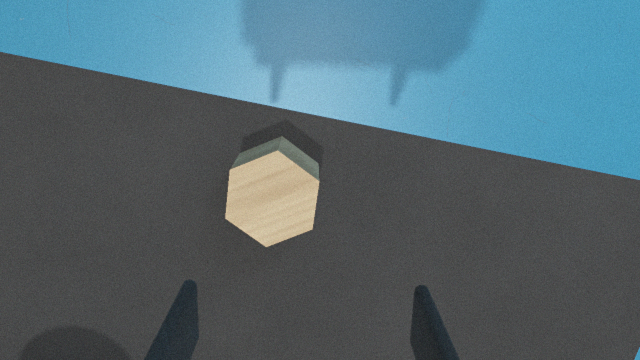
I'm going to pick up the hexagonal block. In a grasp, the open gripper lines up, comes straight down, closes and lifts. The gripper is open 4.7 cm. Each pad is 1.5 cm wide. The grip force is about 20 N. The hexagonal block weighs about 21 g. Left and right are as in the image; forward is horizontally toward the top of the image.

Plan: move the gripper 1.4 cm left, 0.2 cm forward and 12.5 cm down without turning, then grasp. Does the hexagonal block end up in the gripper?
Yes

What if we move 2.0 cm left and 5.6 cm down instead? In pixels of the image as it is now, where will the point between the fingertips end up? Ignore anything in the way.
[246, 222]

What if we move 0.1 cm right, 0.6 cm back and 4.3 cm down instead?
[311, 255]

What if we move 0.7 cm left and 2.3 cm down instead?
[282, 266]

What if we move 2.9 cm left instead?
[175, 312]

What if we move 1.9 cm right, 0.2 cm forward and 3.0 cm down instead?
[377, 249]

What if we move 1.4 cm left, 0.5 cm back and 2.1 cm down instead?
[251, 287]
